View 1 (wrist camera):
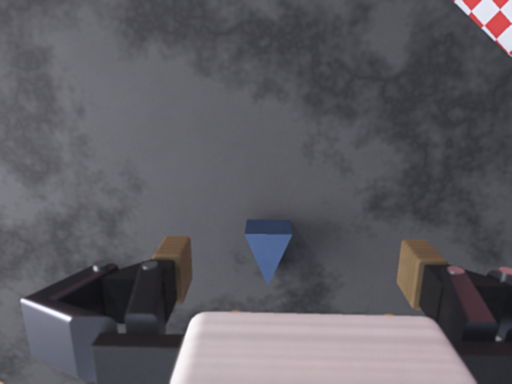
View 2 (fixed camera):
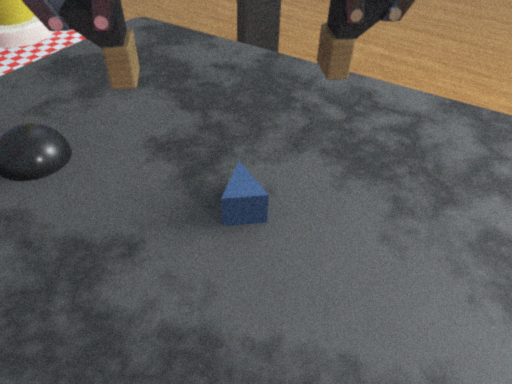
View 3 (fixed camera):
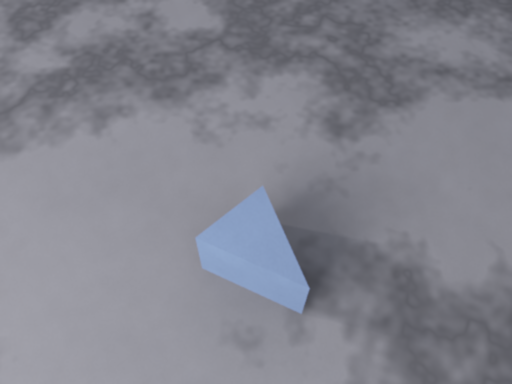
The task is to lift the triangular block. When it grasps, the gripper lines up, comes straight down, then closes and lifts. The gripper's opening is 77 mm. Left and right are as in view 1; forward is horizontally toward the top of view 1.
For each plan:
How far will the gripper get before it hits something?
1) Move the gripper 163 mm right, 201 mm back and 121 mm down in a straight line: All the way
